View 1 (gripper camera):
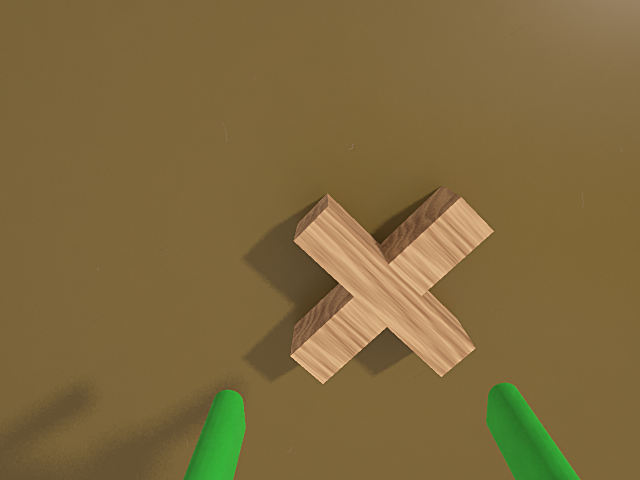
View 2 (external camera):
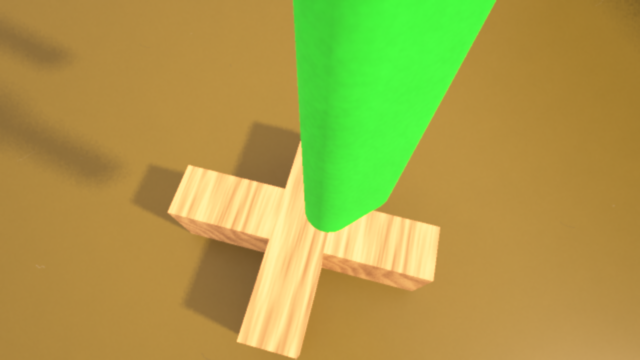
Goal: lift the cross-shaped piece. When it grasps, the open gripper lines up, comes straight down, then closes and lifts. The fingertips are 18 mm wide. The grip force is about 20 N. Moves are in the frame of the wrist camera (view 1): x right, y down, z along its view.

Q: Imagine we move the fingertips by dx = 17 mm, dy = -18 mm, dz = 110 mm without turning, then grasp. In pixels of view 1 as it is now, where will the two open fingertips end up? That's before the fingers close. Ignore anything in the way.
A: (309, 305) and (445, 301)

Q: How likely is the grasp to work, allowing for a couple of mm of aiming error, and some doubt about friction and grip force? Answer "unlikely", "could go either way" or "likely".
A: unlikely

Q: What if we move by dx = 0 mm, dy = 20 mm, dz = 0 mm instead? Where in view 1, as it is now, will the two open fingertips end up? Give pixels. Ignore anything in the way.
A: (243, 476) and (485, 470)
